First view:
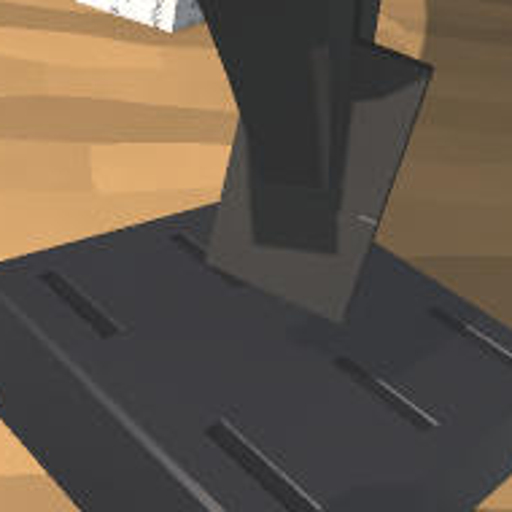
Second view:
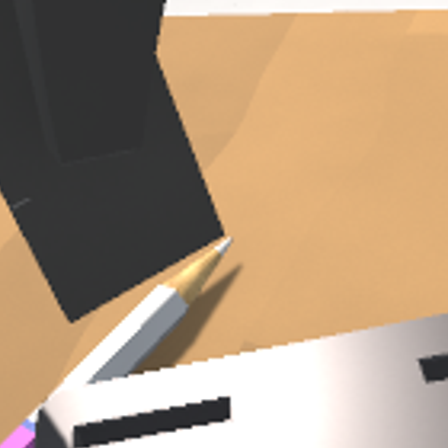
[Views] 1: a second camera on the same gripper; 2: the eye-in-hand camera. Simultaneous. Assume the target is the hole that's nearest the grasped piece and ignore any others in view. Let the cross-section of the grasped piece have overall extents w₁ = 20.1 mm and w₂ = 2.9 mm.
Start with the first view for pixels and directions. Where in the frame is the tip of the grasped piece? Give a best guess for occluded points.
(275, 288)
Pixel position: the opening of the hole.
(259, 467)
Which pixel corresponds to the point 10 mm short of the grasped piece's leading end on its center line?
(293, 228)
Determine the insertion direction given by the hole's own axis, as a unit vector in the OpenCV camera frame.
[-0.23, 0.87, 0.43]
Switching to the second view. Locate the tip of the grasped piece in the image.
(144, 273)
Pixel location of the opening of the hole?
(150, 423)
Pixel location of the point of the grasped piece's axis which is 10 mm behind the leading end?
(113, 205)
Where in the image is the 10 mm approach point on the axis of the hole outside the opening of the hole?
(130, 370)
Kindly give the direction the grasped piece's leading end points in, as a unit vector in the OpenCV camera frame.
[0.34, 0.80, 0.50]
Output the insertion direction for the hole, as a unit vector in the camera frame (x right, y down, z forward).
[0.26, 0.80, 0.53]
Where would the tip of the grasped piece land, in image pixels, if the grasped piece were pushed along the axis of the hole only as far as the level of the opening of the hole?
(197, 427)
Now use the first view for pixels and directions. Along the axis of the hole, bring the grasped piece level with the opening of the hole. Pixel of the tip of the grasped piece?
(242, 435)
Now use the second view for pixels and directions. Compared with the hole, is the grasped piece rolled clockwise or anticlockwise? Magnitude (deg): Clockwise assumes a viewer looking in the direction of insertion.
23° anticlockwise
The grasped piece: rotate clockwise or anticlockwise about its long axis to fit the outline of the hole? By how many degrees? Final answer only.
23° clockwise
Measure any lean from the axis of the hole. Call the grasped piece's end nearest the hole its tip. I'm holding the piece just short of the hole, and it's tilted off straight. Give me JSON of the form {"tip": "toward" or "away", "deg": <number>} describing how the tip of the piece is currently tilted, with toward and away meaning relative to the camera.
{"tip": "toward", "deg": 3}
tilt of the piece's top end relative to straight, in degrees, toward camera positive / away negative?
-3°
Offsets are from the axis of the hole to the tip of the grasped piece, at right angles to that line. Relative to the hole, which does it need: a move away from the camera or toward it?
away
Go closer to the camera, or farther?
Farther.
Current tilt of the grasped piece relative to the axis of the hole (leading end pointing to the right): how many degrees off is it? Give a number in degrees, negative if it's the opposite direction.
+4
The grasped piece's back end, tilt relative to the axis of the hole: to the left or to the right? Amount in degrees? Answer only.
4° left
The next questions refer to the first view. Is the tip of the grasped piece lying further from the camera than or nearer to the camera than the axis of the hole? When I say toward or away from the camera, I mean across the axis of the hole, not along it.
Further
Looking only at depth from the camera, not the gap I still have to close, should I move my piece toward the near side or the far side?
Toward the near side.
